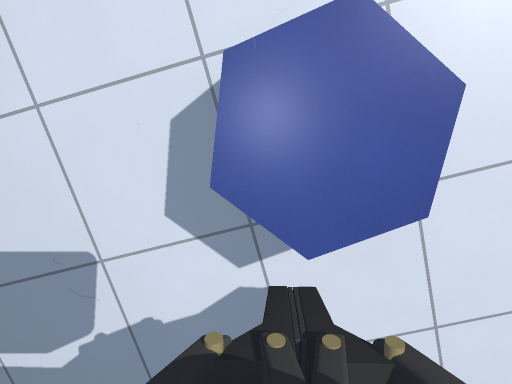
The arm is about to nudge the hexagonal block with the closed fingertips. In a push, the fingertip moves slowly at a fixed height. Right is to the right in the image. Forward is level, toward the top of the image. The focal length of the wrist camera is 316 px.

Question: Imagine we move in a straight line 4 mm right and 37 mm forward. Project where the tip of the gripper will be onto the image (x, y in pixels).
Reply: (308, 203)

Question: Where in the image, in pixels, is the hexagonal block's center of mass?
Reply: (321, 134)

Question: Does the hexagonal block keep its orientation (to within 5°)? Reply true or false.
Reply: true
